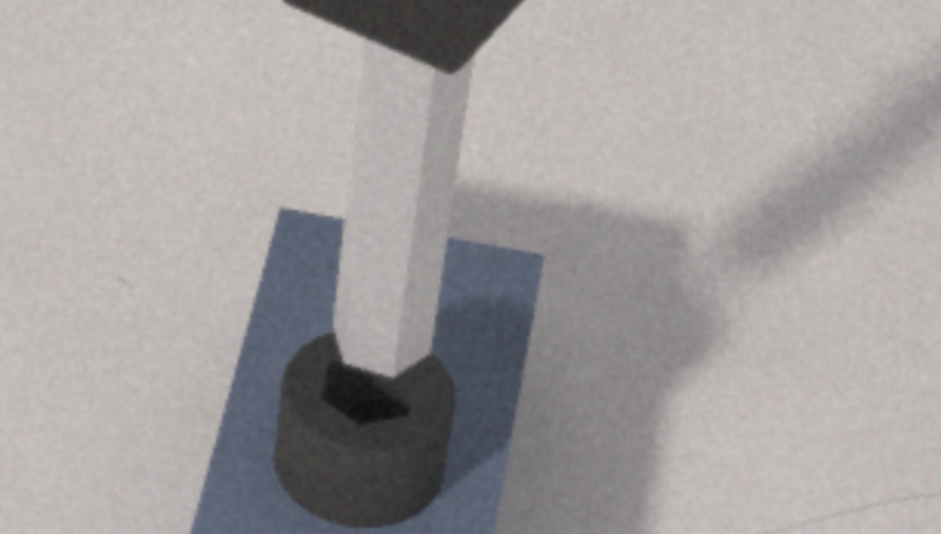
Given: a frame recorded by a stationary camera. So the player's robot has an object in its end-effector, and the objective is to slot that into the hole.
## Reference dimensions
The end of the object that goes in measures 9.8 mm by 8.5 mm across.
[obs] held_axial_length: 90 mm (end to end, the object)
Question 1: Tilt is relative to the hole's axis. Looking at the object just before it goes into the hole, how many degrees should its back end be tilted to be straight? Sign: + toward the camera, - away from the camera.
-3°
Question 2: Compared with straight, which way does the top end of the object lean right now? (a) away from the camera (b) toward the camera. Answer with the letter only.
b
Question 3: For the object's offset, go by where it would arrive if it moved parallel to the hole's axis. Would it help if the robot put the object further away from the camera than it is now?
Yes
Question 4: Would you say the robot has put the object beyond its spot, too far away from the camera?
No
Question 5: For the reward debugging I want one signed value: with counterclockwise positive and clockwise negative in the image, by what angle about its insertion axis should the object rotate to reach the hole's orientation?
-22°
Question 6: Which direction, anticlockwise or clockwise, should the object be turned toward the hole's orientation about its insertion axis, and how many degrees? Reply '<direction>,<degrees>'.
clockwise,22
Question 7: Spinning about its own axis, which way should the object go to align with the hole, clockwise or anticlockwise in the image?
It should go clockwise.
